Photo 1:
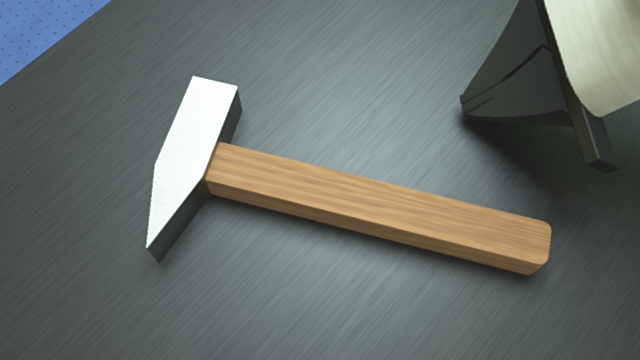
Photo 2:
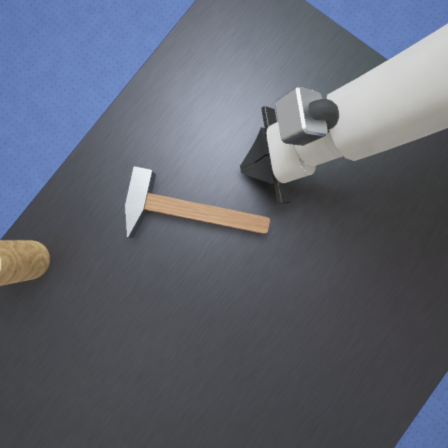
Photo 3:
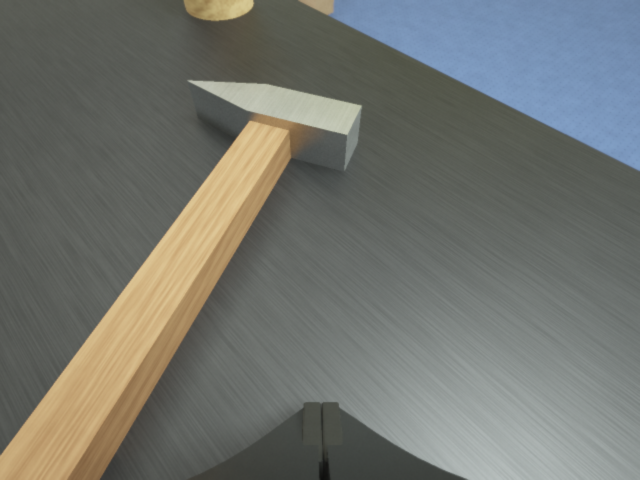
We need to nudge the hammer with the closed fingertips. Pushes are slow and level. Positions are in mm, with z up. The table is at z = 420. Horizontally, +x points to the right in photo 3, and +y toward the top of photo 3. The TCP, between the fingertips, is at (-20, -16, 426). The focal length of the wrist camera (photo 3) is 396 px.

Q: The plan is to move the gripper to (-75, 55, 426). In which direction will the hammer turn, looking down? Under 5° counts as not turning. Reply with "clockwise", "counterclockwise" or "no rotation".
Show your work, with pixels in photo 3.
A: The push goes from (321, 418) to (183, 229).
In photo 3, it goes mostly up.
The center of mass is at (277, 134). Projected to the push's height, it's at (277, 142).
The push's line passes left of the center of mass.
Pushing up, left of the center of mass, turns it clockwise.
Answer: clockwise

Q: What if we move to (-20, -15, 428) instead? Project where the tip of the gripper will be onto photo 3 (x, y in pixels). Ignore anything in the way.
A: (321, 414)

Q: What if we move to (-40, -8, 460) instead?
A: (239, 350)

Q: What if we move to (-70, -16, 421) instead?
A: (158, 422)
